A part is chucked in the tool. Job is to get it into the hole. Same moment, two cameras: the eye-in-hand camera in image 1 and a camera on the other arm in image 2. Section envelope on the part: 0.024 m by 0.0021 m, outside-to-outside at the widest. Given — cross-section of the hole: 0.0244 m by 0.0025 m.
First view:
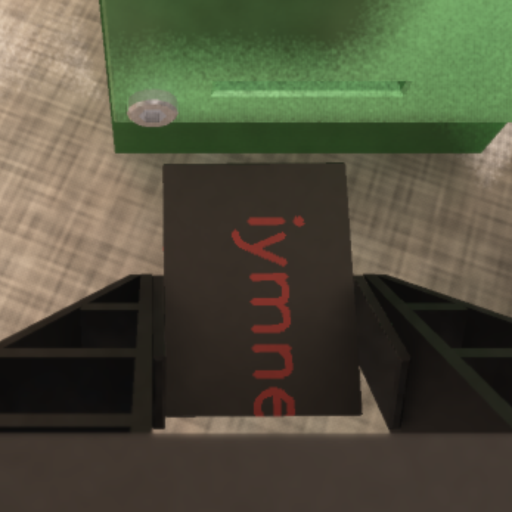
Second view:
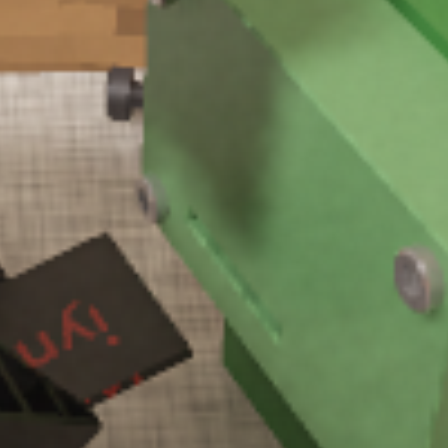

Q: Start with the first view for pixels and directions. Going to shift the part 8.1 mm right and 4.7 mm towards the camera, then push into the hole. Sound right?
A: Not yet. Swing the part's tail end 11.7 deg towards the camera, pivoting on its leading end. Then make that move, and push it straight in.
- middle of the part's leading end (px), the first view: (253, 164)
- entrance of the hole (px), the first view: (309, 89)
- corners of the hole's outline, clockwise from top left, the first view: (216, 83), (407, 83), (401, 94), (214, 94)
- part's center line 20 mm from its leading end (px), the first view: (259, 317)
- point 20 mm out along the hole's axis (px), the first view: (324, 232)
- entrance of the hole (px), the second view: (231, 272)
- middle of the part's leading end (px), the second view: (149, 292)
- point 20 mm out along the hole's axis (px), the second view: (86, 319)
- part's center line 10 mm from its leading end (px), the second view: (80, 326)
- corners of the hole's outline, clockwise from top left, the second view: (187, 206), (279, 327), (277, 342), (186, 221)
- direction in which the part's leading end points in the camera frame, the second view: [0.88, -0.45, 0.15]
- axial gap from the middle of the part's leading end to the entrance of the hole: 7.8 mm
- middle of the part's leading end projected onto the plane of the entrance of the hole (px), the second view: (202, 274)
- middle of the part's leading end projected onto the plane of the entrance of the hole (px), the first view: (249, 114)
